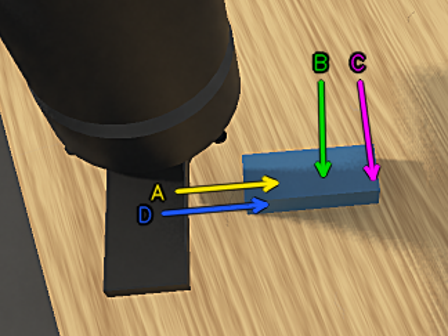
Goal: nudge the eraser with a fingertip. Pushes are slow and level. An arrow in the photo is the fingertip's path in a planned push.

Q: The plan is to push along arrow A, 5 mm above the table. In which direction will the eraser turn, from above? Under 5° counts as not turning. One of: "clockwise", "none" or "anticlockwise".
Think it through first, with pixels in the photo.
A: The push goes from (177, 191) to (275, 183).
In the photo, it goes mostly right.
The center of mass is at (310, 179).
The push's line passes through the center of mass.
Pushing right, through the center of mass, slides it with almost no turn.
Answer: none
